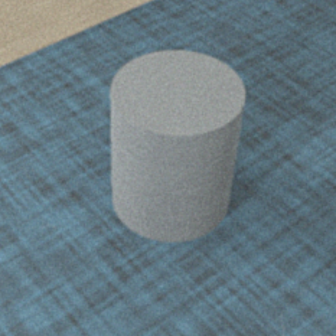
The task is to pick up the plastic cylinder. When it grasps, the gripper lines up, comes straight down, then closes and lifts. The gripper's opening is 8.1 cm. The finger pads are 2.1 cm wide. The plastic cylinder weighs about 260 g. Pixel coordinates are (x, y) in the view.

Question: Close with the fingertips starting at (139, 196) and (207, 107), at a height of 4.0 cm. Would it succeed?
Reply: Yes
